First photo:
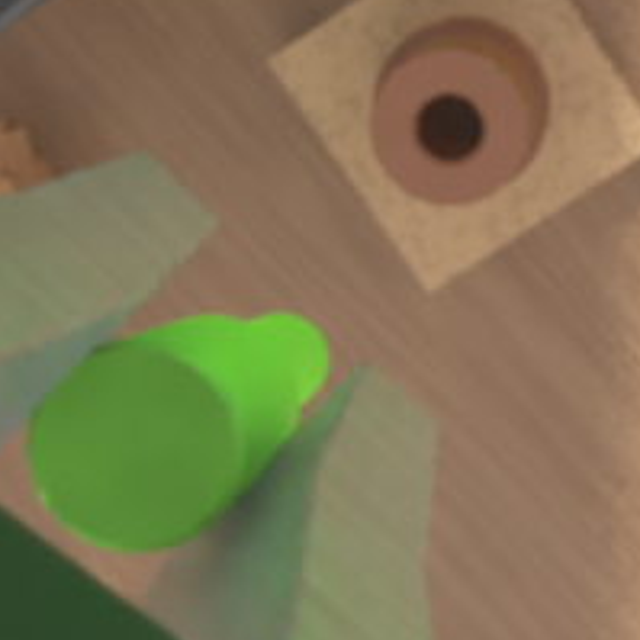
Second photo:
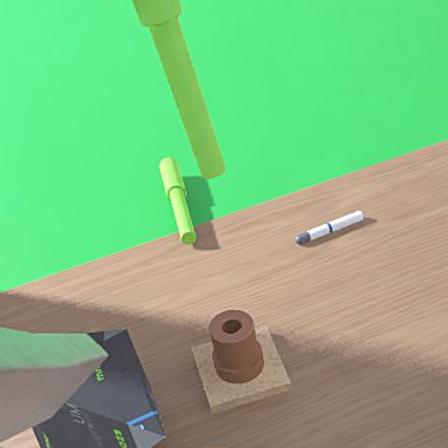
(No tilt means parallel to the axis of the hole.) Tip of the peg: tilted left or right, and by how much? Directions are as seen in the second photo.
Right by 8°

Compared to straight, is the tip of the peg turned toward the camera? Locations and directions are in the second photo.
Yes

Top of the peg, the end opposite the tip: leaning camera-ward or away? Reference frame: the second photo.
Away

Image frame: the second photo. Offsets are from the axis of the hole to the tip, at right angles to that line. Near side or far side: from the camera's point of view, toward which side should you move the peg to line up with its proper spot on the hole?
Far side

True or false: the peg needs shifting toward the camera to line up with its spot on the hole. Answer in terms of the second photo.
False

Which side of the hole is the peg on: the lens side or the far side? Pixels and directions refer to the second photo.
the lens side

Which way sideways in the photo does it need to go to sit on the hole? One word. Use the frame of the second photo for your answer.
left
